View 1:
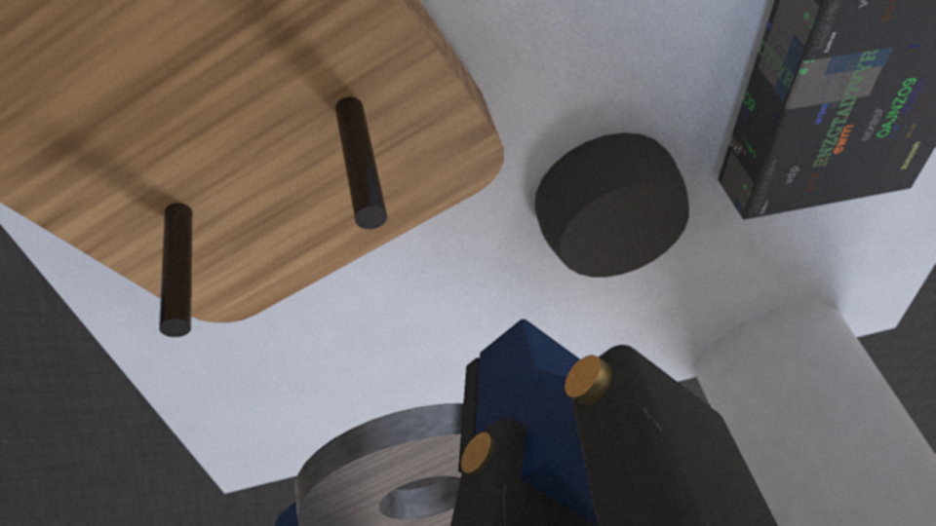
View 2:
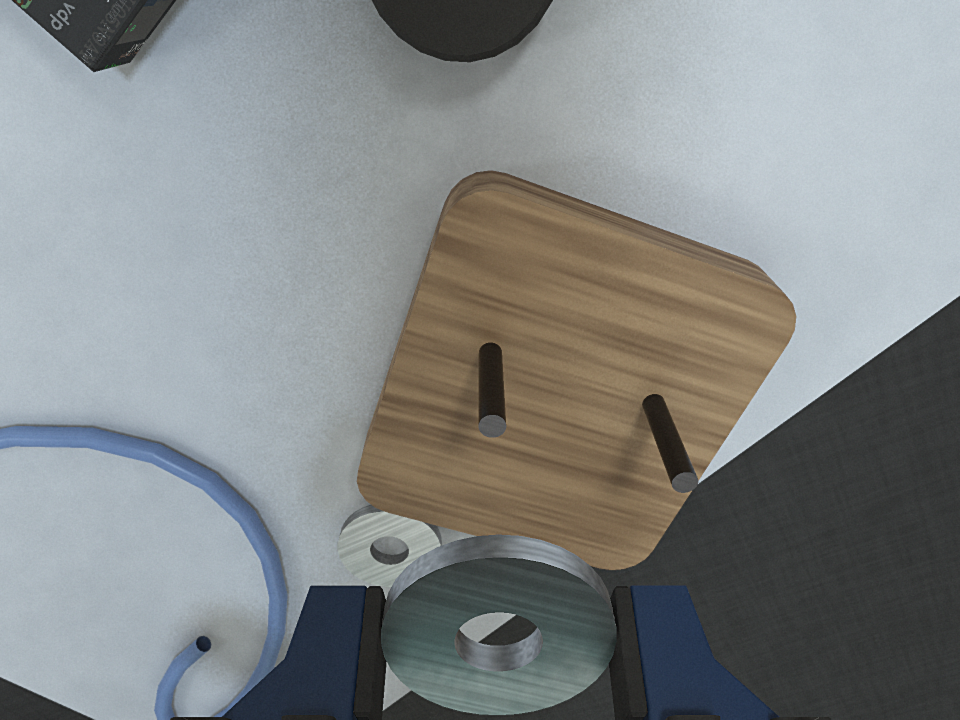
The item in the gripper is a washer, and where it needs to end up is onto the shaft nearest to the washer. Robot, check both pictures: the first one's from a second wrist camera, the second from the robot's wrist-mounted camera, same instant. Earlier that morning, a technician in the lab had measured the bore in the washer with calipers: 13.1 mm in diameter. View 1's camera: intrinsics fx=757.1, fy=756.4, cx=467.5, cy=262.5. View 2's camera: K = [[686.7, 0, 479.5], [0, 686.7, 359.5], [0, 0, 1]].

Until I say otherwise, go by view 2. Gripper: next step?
It's lined up and straight, so guide it straight on.

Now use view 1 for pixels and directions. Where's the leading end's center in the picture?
(420, 468)

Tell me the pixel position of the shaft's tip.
(371, 218)

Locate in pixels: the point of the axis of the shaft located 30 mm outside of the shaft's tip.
(397, 350)

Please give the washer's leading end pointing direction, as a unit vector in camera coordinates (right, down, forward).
[-0.22, -0.74, 0.63]

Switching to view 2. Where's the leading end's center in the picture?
(497, 617)

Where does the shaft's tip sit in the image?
(492, 426)

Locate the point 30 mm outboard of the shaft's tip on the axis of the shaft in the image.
(495, 523)

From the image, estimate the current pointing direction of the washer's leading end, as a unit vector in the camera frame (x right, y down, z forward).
[0.00, -0.49, 0.87]

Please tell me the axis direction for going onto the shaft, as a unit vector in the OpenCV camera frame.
[0.00, -0.49, 0.87]

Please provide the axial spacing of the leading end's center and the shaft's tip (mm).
50.5 mm

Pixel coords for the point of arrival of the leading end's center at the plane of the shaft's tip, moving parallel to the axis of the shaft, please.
(492, 427)

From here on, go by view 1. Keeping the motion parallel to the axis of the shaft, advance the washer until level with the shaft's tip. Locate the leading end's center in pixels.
(370, 217)
